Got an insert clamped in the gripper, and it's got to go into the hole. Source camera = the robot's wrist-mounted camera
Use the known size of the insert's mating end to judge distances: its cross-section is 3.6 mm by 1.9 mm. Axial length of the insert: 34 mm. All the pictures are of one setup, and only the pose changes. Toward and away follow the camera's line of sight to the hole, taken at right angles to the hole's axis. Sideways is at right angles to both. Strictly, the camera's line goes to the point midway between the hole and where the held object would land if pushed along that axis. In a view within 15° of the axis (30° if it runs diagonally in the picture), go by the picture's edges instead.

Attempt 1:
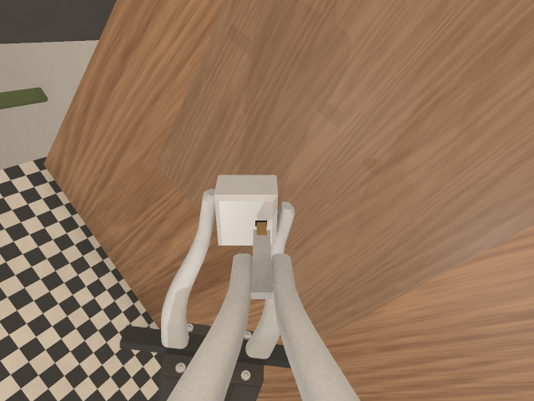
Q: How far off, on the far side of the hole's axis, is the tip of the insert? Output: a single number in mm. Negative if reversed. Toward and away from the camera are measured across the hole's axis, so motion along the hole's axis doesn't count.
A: -0.1

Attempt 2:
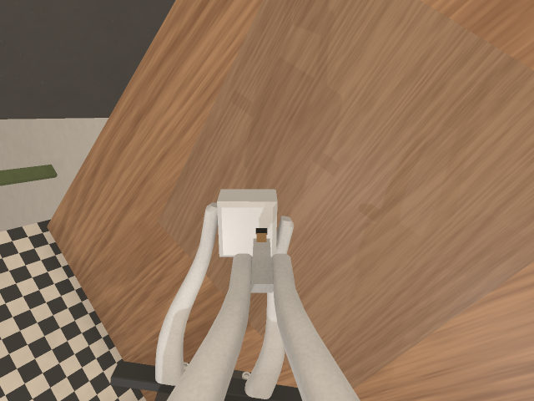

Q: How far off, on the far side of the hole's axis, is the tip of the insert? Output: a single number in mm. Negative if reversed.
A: 0.0

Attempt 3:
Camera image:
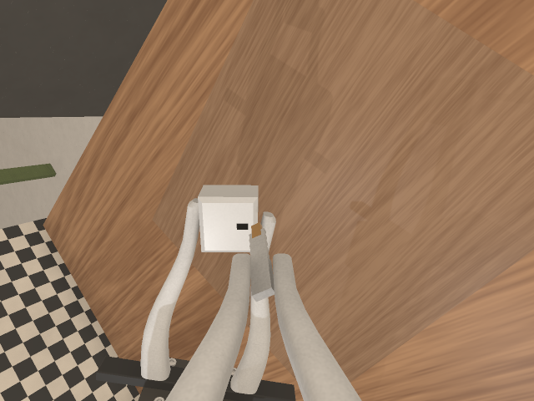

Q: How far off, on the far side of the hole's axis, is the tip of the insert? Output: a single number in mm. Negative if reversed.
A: -3.1

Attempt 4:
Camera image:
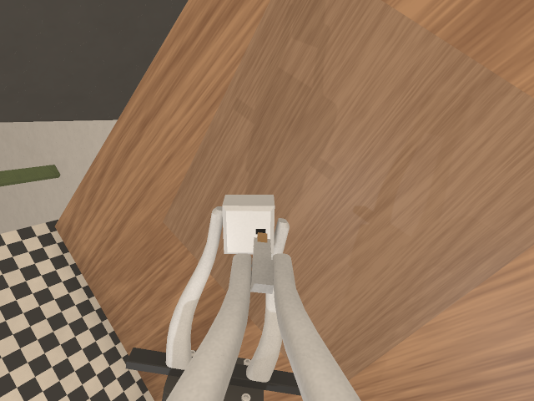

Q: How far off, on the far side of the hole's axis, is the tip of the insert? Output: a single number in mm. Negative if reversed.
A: -8.6

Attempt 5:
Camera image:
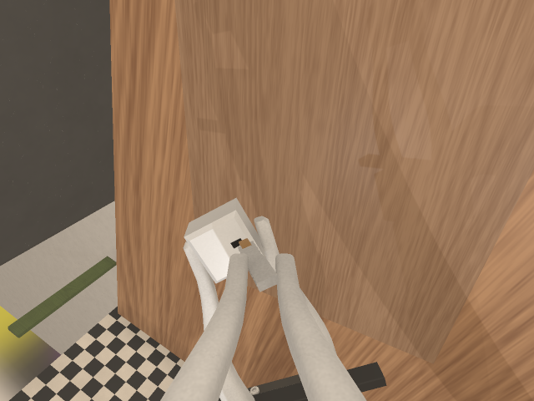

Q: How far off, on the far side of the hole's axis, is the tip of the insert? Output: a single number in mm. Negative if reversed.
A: -1.7

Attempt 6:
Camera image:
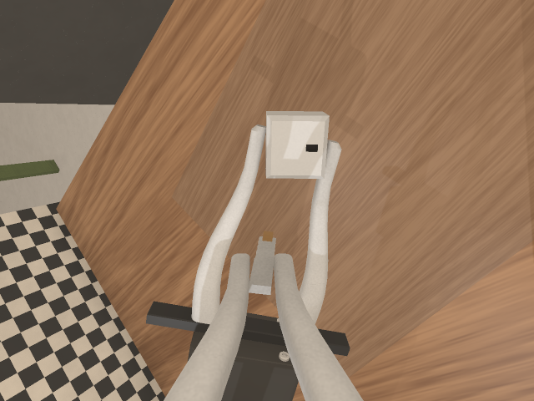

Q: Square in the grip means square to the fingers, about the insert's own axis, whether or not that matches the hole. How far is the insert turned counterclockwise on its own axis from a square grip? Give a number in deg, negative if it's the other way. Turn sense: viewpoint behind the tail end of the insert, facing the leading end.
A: -3.4

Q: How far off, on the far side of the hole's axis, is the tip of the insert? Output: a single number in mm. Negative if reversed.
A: 24.7

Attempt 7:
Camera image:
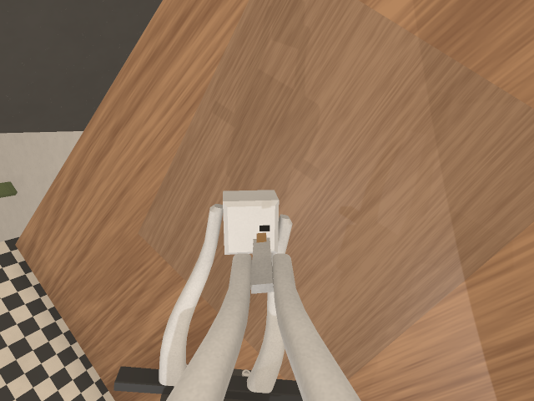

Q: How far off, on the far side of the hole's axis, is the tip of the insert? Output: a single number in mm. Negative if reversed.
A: -3.1

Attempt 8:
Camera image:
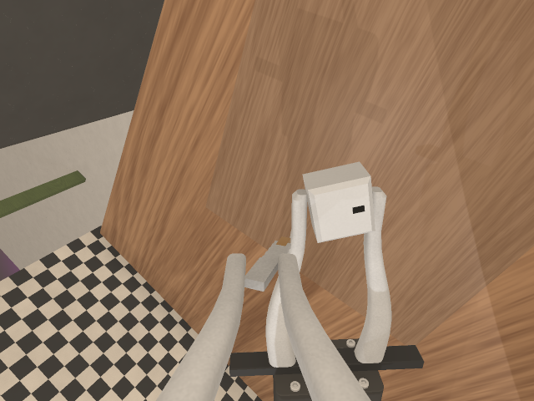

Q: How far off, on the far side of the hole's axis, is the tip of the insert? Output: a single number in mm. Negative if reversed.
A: 0.3
